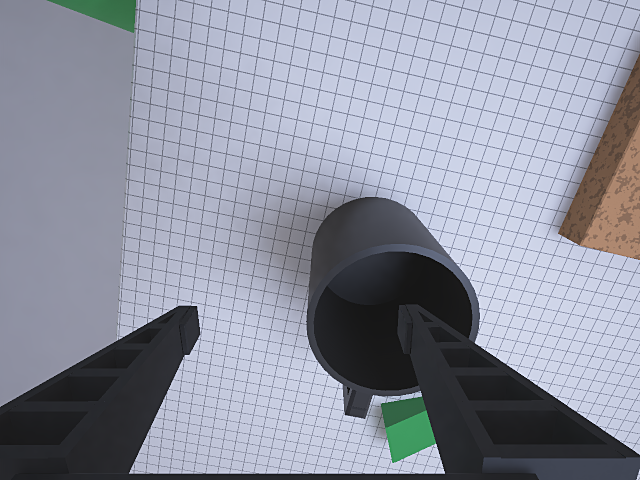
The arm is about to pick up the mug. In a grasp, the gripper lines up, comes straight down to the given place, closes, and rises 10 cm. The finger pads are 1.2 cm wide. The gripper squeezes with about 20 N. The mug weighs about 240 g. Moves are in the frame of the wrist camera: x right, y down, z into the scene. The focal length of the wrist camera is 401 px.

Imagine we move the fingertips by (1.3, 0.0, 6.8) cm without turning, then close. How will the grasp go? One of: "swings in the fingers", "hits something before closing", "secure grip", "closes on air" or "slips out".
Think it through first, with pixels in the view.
Open fingertips: (260, 295) and (398, 295)
Their height above the table: 6.5 cm
Way in: clear.
The fingers overlap it by 3.1 cm from their tips.
Width at the pads: 0.4 cm
Once gripped, the pads press on it head-on.
Weight: about 240 g
Center of mass: (375, 287), 3.8 cm horizontally from the middle of where it's gripped
The pads can hold that.
Answer: secure grip
